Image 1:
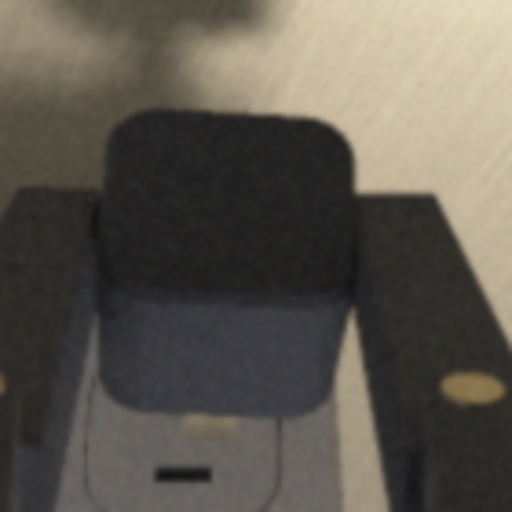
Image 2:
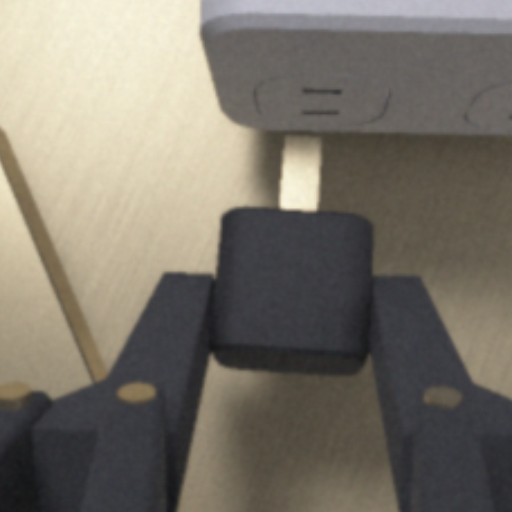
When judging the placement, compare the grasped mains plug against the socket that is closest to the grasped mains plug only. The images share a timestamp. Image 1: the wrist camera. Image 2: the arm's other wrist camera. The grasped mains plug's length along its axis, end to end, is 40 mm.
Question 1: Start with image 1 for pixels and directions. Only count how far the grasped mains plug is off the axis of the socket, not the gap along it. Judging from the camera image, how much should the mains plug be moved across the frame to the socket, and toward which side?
3 mm toward the left

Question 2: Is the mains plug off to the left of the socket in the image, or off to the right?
It's off to the right.

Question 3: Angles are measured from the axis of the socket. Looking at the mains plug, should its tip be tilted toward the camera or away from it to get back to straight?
toward

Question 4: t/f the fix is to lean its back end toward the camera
false

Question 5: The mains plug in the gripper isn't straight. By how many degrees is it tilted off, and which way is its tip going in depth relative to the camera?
6°, tip away from the camera

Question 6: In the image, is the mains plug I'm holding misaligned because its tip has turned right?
No

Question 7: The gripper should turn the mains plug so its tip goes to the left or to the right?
So the tip goes to the right.
